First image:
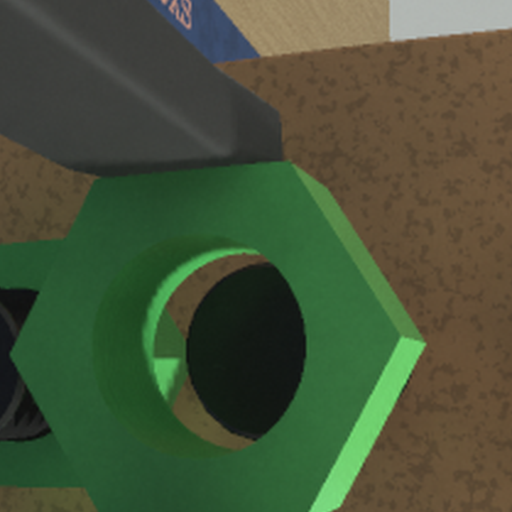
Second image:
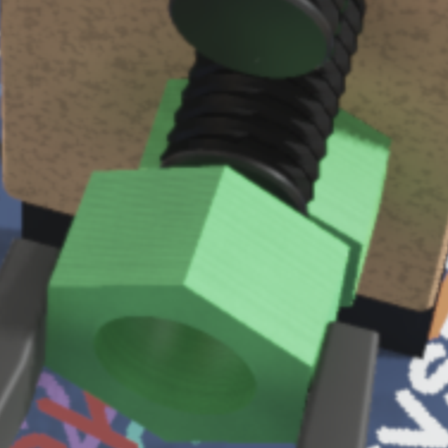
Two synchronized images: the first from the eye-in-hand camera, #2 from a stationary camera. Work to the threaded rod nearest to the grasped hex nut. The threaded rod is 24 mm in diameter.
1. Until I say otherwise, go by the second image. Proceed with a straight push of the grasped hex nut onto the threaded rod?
Not yet. Swing the grasped hex nut's back end 4 deg away from the viewer, pivoting on its leading end. Then guide it straight on.
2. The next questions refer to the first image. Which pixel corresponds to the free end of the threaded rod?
[266, 351]
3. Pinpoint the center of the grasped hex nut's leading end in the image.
[246, 351]
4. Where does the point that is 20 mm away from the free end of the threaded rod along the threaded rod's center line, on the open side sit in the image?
[211, 351]
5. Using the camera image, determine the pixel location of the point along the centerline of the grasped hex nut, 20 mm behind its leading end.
[197, 346]
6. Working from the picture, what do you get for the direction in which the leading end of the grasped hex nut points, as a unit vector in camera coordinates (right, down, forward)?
[0.34, 0.03, 0.94]
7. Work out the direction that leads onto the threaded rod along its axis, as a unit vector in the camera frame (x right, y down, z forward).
[0.40, 0.01, 0.91]
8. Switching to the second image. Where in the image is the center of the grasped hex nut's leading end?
[215, 248]
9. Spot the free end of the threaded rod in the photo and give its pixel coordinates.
[229, 201]
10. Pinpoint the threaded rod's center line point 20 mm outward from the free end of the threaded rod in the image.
[193, 319]
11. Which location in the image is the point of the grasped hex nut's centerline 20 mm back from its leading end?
[175, 363]
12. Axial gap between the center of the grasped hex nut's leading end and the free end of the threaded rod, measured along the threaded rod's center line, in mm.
8.3 mm
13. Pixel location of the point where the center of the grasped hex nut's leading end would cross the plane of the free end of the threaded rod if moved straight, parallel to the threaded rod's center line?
[229, 200]
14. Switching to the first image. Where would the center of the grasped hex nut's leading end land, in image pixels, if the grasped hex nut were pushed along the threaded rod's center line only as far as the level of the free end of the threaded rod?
[267, 351]
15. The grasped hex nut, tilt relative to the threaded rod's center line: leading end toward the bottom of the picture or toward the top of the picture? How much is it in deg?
down, 1 deg
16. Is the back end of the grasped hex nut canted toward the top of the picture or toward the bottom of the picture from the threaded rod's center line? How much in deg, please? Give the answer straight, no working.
up, 1 deg
